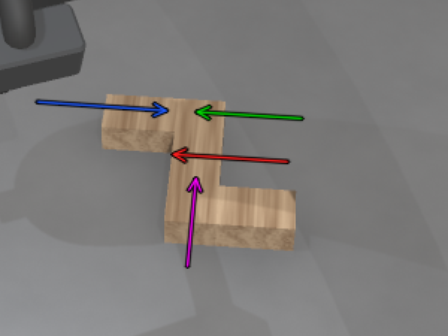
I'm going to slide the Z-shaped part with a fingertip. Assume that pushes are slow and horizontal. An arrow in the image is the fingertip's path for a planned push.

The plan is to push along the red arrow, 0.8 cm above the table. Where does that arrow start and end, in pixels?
From (287, 161) to (173, 154)

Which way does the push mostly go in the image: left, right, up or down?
left

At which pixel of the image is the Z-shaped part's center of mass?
(196, 169)

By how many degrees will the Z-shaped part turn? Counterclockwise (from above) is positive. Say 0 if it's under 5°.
26
